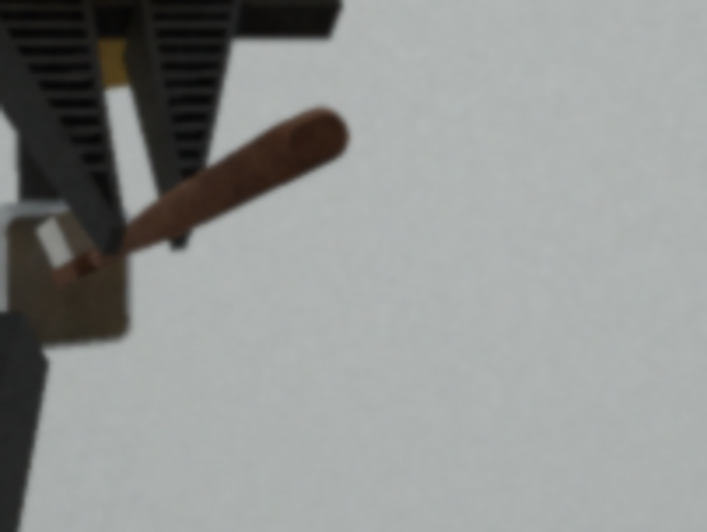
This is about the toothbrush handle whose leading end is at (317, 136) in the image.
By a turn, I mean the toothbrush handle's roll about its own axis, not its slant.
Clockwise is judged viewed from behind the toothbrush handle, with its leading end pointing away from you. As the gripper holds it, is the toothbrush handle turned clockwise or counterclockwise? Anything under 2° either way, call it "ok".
clockwise

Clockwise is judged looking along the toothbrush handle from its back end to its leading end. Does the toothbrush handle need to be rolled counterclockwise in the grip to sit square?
yes

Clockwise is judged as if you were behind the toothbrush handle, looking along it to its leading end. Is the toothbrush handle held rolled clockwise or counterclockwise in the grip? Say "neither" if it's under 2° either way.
clockwise
